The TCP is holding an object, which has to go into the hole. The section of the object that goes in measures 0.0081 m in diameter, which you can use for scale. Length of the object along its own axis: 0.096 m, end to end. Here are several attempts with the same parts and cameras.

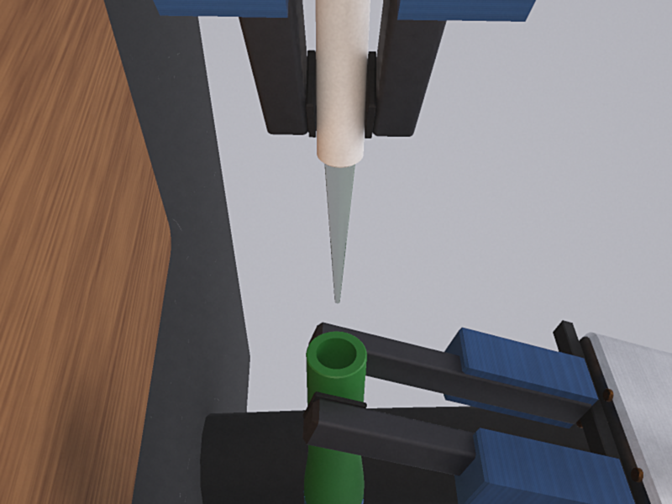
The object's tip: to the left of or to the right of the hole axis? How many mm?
0.0 mm
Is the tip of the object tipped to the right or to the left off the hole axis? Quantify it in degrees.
0 deg
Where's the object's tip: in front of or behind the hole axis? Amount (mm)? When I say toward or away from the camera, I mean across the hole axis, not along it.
0.0 mm
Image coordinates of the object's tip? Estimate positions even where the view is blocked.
(337, 301)

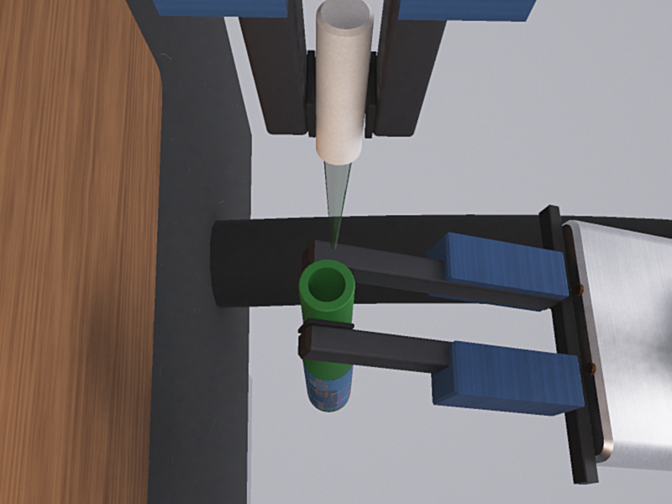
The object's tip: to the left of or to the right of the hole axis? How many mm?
2.4 mm right
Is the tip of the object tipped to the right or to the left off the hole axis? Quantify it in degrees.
1 deg left
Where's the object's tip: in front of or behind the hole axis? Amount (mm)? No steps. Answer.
3.8 mm behind
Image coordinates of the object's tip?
(333, 247)

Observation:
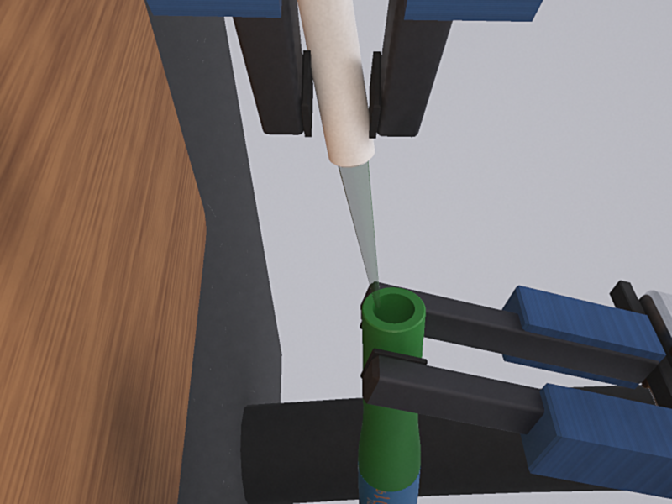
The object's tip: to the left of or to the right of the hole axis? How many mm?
4.8 mm left
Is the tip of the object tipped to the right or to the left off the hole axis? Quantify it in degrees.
8 deg right
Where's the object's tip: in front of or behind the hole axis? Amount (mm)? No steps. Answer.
6.7 mm in front
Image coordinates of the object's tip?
(378, 306)

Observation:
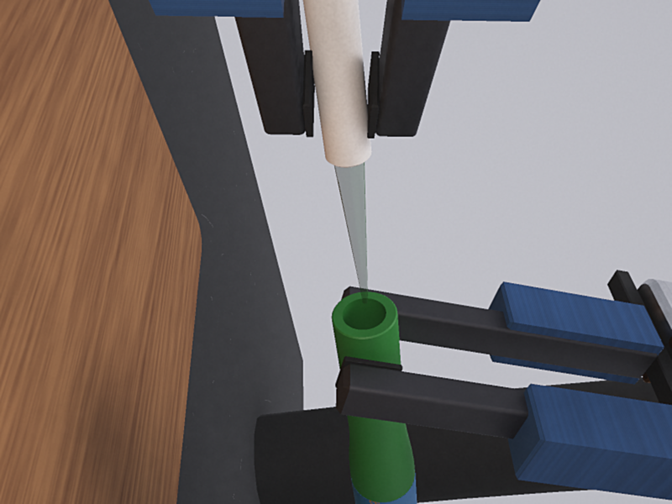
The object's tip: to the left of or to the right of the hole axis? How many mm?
0.8 mm right
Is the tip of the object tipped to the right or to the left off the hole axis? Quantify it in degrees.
0 deg
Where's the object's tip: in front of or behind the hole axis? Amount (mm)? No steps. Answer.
2.8 mm behind
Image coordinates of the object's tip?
(365, 301)

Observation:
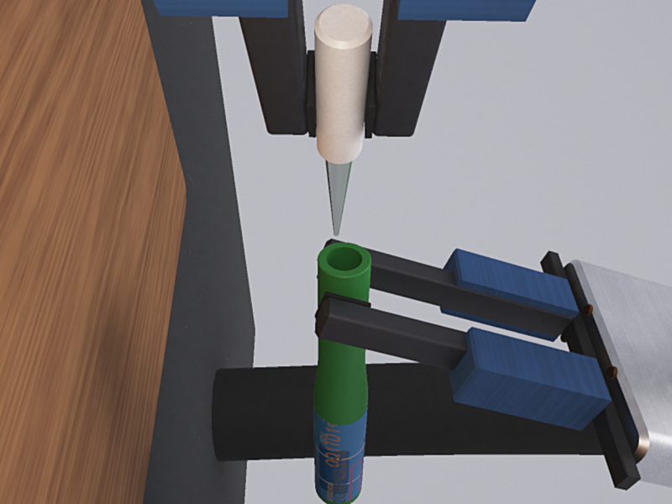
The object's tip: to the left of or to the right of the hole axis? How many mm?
3.0 mm left
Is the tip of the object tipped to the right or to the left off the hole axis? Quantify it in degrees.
1 deg left
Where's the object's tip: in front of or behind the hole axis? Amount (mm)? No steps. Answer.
14.6 mm in front
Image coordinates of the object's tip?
(336, 234)

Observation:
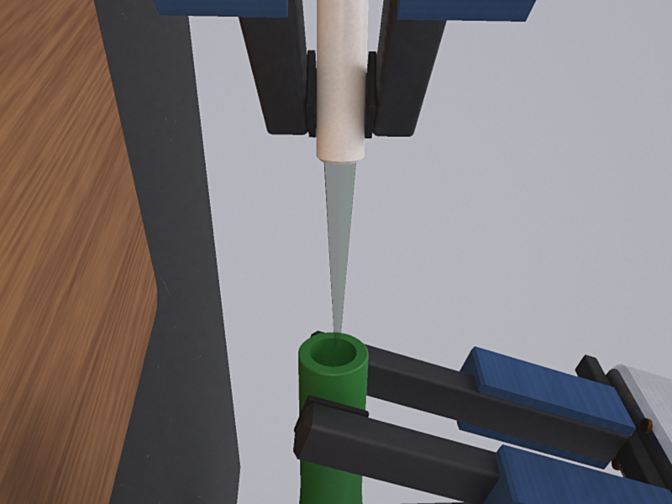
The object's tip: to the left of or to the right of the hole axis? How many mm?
1.1 mm right
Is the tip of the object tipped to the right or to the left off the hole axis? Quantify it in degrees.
0 deg
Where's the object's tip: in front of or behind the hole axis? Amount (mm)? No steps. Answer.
3.8 mm in front
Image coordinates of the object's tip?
(337, 344)

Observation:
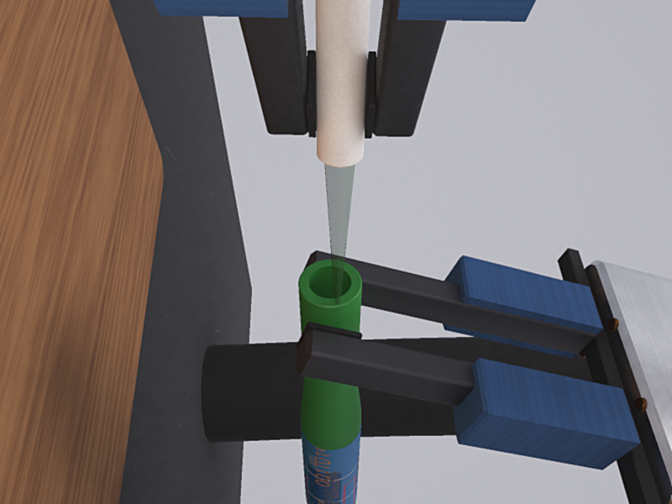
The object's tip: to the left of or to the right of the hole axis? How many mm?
2.2 mm right
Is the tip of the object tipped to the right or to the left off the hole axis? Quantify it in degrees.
1 deg left
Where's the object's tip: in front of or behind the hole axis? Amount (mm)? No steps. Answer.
8.1 mm in front
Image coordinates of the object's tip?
(337, 301)

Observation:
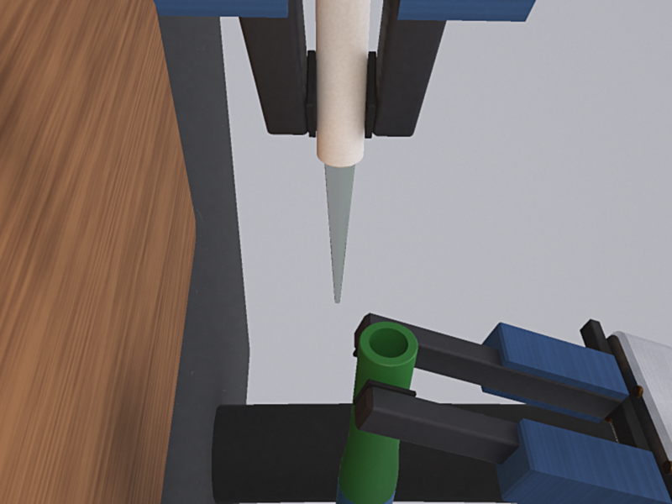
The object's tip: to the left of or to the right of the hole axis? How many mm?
17.8 mm left
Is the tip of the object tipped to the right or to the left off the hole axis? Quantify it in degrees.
2 deg right
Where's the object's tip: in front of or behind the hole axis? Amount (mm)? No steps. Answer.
9.0 mm in front
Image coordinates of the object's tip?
(337, 301)
